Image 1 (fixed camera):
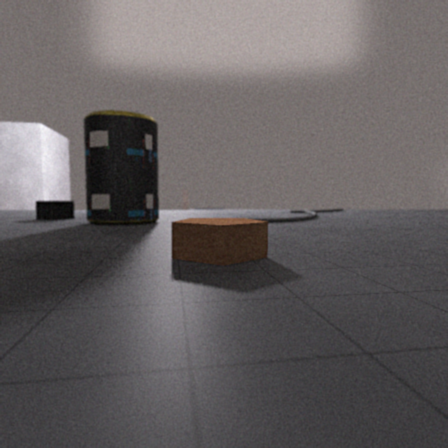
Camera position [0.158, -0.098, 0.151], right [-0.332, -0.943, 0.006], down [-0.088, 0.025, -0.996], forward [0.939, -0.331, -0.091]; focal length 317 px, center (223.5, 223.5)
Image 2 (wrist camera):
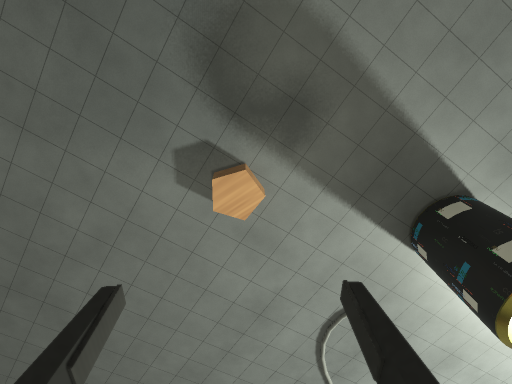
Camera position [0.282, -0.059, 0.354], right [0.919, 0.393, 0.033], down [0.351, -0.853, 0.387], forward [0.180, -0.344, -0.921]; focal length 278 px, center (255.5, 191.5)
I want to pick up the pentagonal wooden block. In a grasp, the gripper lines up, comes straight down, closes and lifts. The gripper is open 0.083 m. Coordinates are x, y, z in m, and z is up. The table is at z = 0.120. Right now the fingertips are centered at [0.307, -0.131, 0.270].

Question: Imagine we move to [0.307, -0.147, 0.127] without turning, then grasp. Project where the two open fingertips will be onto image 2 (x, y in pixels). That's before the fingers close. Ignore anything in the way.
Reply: [186, 188] and [281, 187]

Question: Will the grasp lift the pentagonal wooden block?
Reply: Yes.

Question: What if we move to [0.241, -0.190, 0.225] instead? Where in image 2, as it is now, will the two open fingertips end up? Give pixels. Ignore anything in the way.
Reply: [14, 277] and [164, 275]

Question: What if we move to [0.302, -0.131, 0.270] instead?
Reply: [112, 290] and [331, 286]
